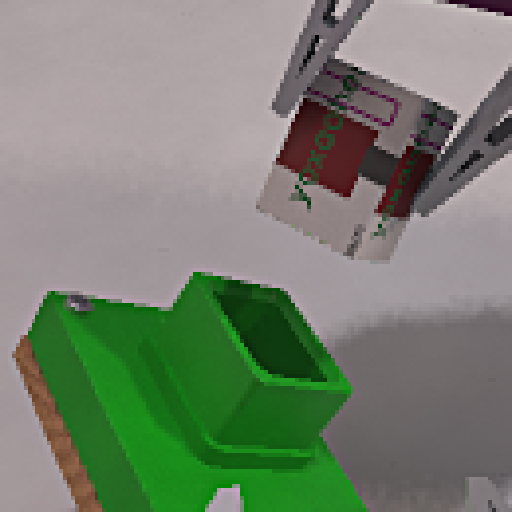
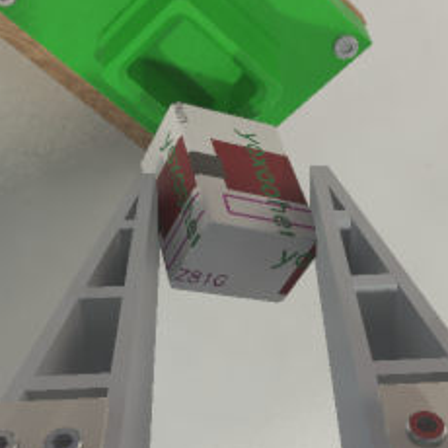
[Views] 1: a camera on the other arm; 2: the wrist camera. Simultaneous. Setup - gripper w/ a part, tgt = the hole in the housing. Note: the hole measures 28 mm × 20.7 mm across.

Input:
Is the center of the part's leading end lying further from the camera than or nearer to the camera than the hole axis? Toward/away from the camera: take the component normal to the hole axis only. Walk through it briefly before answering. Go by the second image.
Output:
The second image: leading end at (209, 146), hole at (193, 84)
The first image: leading end at (322, 234), hole at (273, 330)
Let g be the gap along the axis, d the offset away from the second image's camera, and s the offset to the right in the second image
s ≈ 3.3 mm
In the second image it looks 13.9 mm out along the axis: 0.45 g + 0.89 d - 0.02 s = 13.9
In the first image it looks 23.0 mm out along the axis: 0.9 g + 0.43 d - 0.02 s = 23.0
Solving: g = 23.9 mm, d = 3.6 mm
Answer: Further
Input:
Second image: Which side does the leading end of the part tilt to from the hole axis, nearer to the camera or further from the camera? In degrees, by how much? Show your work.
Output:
Leading end at (209, 146)
30 mm back along its center line: (240, 243)
If it were straight, that would be at (212, 224)
The difference has a component of 22.6 px further from the camera
At about 4.05 px/mm, that's 22.6 / 4.05 = 5.6 mm
Its back end leans asin(5.6 / 30) = 11° that way, so its leading end points nearer to the camera
Answer: Nearer, 11°
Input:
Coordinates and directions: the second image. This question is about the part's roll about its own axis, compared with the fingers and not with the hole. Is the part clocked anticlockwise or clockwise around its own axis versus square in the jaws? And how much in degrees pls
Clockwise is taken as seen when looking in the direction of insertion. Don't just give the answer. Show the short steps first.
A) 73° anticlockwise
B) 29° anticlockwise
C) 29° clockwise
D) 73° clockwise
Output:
Across its leading end, its midline runs from (155, 134) to (259, 157)
Square in the fingers, that would run from (150, 156) to (266, 135)
So it's rolled about 29° clockwise
Answer: C
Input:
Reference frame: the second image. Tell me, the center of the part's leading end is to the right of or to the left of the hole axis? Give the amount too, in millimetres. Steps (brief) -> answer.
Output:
Leading end at (209, 146), hole at (193, 84)
Gap along the axis ≈ 23.9 mm
Pushed straight in, it lands at (206, 97)
Its miss has a component of 13.4 px to the right
Scale that way ≈ 4.05 px/mm
Offset = 13.4 / 4.05 = 3.3 mm
Answer: Right, 3.3 mm
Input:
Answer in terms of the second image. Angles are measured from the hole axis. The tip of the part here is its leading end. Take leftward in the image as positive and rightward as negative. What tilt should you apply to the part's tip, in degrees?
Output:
-11°
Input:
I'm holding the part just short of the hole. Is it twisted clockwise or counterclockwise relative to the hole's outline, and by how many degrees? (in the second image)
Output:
Counterclockwise, 20 degrees.
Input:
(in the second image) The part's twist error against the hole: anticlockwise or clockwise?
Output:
The twist error is anticlockwise.
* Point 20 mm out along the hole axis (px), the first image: (322, 262)
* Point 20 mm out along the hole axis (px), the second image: (193, 123)
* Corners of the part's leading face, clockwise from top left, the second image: (172, 100), (278, 126), (241, 187), (138, 166)
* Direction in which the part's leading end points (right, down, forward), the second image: [-0.23, -0.69, 0.69]
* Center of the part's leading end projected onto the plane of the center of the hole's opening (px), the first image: (264, 316)
